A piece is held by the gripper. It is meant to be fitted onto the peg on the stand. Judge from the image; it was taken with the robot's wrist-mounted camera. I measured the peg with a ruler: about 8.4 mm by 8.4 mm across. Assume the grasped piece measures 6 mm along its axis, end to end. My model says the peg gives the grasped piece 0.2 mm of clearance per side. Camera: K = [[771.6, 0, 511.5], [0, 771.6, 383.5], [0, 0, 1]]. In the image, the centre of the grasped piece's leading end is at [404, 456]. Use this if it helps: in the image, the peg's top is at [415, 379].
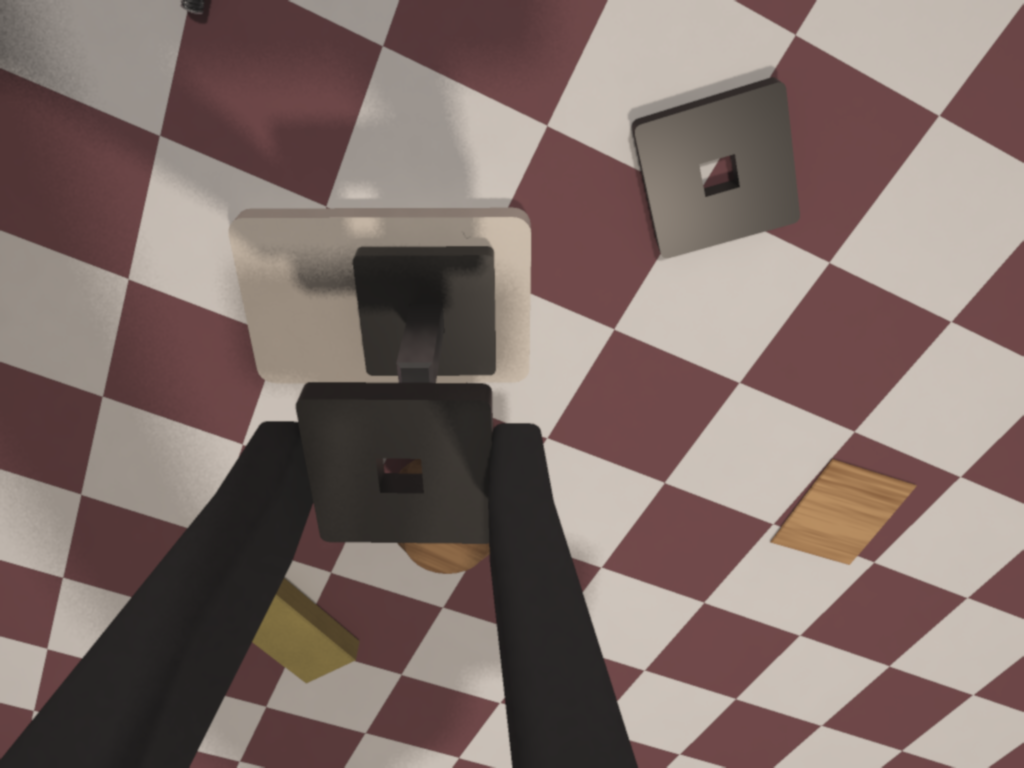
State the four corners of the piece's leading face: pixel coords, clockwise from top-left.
[302, 380], [492, 382], [495, 523], [327, 521]

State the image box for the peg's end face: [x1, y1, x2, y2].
[400, 367, 430, 391]

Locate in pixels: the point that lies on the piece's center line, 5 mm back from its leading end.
[401, 472]

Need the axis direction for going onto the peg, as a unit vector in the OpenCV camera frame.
[0.00, -0.54, 0.84]

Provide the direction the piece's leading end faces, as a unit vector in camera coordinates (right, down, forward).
[0.02, -0.55, 0.84]

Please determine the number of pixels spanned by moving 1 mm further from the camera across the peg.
3.6

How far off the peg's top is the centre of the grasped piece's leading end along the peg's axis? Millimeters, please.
28.7 mm

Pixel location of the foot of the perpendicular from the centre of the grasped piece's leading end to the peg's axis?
[400, 455]

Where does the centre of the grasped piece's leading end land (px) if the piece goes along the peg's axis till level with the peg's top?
[418, 380]

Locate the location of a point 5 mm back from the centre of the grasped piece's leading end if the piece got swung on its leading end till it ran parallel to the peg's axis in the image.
[401, 472]

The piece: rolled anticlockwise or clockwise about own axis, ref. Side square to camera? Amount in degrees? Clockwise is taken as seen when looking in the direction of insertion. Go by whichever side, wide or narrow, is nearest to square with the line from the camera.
anticlockwise, 14 degrees

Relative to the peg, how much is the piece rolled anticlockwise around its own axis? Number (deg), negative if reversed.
0
